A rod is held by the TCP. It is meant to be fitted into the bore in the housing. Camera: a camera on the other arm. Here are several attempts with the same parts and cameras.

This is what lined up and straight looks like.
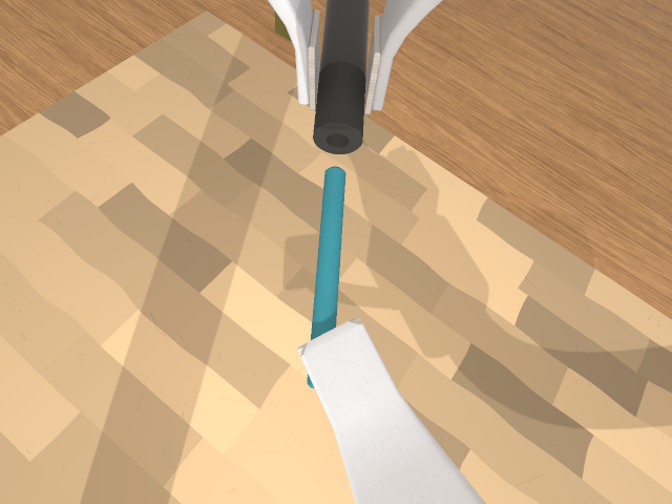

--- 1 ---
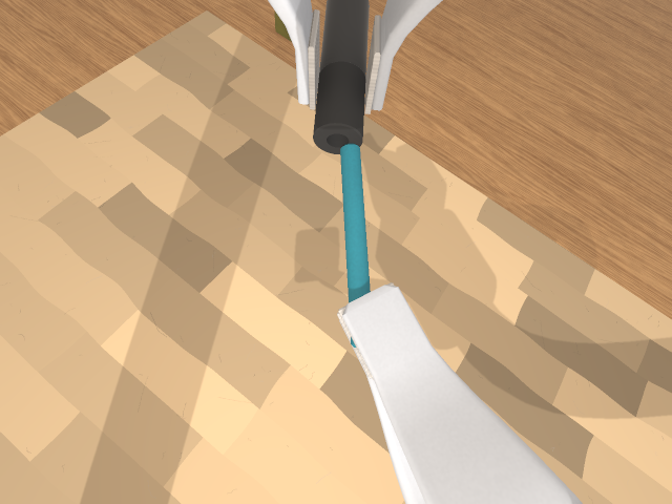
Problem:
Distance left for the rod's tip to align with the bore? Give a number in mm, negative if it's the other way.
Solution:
3.8
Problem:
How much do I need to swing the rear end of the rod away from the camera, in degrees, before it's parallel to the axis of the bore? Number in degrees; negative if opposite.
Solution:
-3.2
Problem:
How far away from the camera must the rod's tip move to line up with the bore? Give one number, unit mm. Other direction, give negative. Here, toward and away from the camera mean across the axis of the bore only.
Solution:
-2.1
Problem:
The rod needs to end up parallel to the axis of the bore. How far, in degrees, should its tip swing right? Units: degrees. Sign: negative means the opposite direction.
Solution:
6.5
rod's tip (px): (350, 147)
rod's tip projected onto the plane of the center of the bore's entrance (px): (350, 146)
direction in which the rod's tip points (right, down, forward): [-0.05, -0.97, 0.24]

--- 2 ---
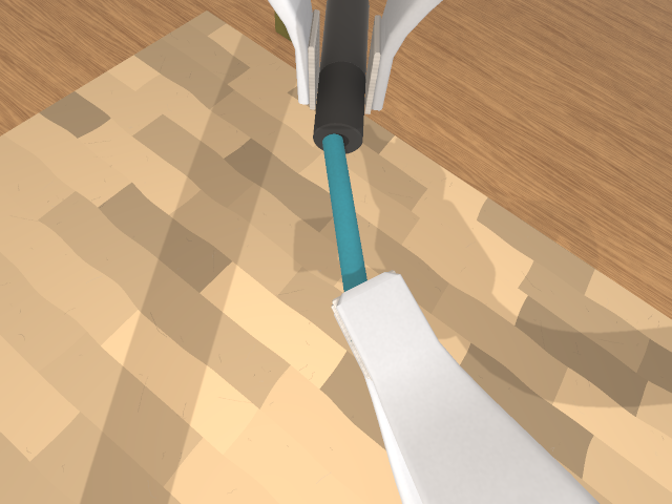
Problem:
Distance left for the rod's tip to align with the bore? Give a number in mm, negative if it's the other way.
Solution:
-1.6
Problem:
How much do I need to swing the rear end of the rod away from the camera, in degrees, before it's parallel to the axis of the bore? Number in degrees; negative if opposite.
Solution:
5.4
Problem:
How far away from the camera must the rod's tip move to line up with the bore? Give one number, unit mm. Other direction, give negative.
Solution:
1.5
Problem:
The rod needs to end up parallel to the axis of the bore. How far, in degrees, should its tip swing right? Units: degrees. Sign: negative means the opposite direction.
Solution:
10.9
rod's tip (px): (332, 139)
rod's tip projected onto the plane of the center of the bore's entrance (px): (332, 137)
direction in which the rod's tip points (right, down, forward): [-0.13, -0.92, 0.37]

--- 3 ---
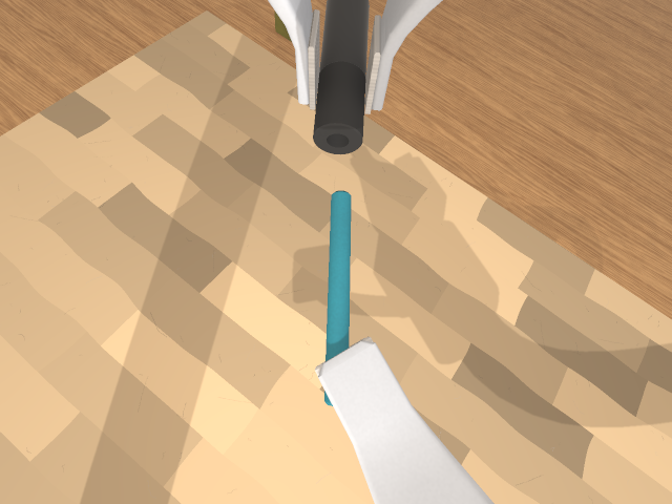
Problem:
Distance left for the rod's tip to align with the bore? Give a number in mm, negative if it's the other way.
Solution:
2.2
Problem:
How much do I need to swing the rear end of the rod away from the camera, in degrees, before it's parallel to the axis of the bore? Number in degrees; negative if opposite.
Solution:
-0.5
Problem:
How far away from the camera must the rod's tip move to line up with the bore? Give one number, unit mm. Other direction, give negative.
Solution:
-5.7
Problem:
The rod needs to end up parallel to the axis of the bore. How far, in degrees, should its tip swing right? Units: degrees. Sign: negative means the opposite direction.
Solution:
2.2
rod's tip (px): (341, 193)
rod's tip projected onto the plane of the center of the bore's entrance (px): (344, 152)
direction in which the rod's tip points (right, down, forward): [0.03, -0.96, 0.28]

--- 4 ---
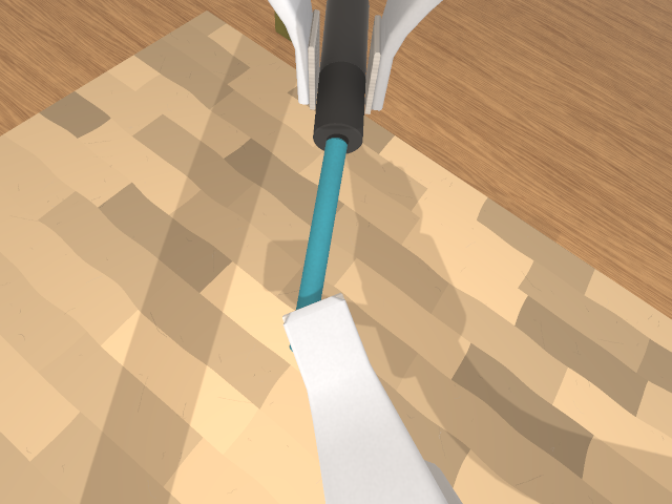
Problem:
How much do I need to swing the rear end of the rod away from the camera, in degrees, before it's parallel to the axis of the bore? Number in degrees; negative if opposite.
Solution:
-9.2
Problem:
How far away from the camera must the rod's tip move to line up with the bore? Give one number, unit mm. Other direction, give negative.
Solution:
4.4
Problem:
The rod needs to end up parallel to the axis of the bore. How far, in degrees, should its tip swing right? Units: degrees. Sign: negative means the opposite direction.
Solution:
-5.4
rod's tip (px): (337, 141)
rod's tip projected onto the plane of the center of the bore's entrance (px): (338, 131)
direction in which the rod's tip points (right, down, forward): [0.16, -0.98, 0.14]

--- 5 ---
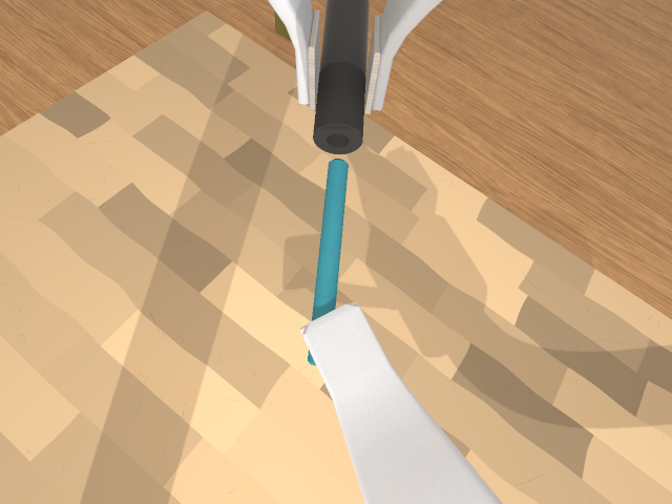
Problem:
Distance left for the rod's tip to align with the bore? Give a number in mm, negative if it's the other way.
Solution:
0.7
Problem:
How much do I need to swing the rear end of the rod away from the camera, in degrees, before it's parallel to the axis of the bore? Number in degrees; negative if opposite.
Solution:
-3.7
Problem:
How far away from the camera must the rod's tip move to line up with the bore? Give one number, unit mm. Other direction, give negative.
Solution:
-3.0
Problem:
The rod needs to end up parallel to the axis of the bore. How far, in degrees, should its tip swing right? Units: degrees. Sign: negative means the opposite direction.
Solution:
-1.4
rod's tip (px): (338, 162)
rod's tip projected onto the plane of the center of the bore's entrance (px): (339, 147)
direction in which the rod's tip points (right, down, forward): [0.09, -0.97, 0.23]

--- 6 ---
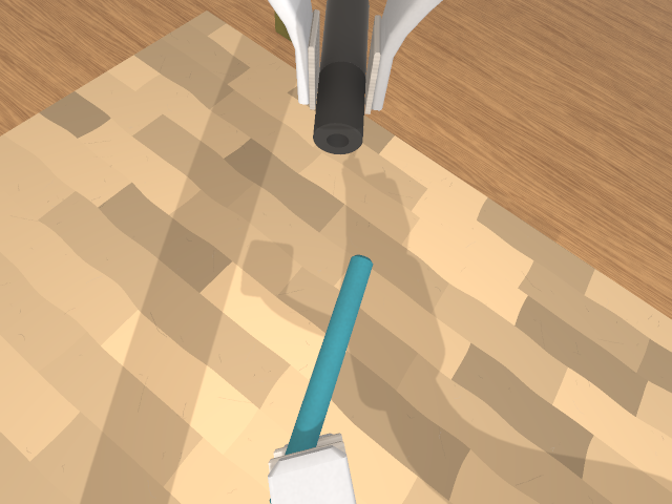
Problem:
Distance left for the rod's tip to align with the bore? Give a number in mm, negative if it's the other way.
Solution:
8.9
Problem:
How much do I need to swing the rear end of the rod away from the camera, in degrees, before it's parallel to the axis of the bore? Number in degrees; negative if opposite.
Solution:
1.9
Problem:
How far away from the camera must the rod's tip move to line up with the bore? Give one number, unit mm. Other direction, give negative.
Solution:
0.2
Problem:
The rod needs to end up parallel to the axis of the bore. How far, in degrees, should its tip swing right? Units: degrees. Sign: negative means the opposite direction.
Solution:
-14.8
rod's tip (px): (362, 258)
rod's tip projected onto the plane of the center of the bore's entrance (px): (368, 141)
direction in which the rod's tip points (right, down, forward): [0.32, -0.90, 0.31]

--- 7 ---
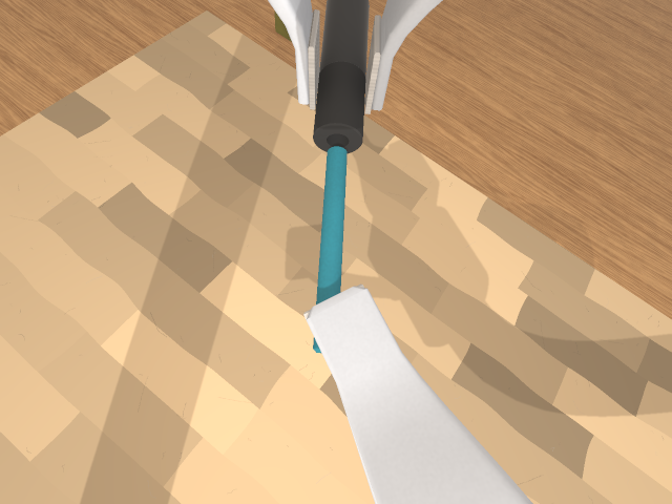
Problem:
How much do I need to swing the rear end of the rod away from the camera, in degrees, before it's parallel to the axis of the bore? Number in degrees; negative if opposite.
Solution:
2.7
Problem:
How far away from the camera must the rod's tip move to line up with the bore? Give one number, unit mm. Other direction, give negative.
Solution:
-1.8
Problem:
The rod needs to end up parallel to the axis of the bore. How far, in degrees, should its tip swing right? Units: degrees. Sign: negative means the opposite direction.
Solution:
0.7
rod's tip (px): (337, 150)
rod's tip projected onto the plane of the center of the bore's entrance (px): (337, 144)
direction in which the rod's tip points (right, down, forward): [0.05, -0.94, 0.34]
